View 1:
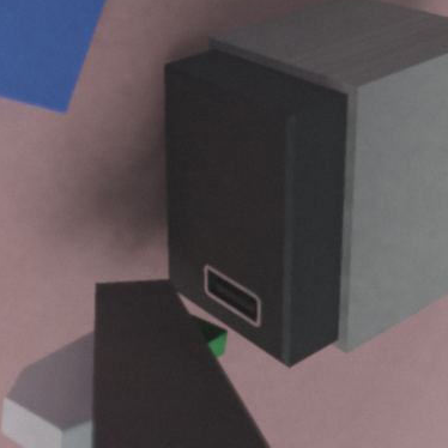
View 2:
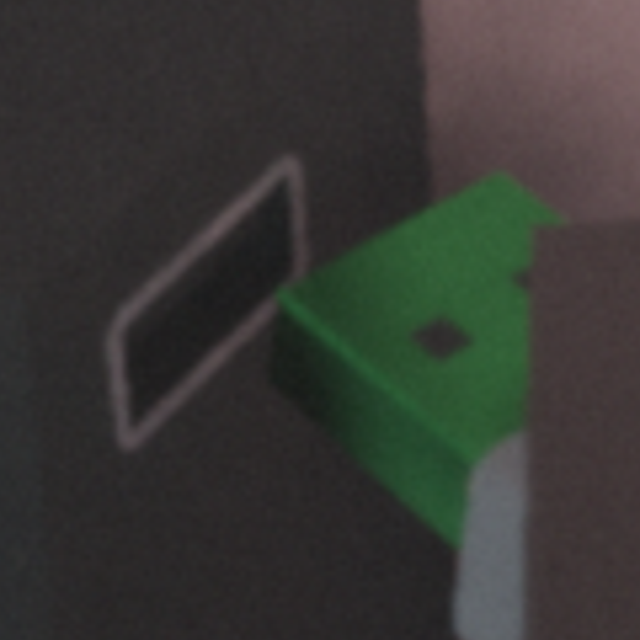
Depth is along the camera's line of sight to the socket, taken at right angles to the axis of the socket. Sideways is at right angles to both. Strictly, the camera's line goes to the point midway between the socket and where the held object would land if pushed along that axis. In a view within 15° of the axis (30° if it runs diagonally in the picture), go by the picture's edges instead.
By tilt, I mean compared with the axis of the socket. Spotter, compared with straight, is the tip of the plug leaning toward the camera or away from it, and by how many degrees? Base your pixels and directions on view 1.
Away from the camera, 19.3°

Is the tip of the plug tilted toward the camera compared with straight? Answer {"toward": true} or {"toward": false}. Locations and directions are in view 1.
{"toward": false}

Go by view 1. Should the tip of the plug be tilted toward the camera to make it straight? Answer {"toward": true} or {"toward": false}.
{"toward": true}

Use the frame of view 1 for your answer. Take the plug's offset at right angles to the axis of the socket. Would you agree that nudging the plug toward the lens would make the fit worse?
No

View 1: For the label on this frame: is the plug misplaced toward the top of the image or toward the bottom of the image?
Bottom

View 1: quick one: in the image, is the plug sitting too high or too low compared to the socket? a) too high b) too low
b
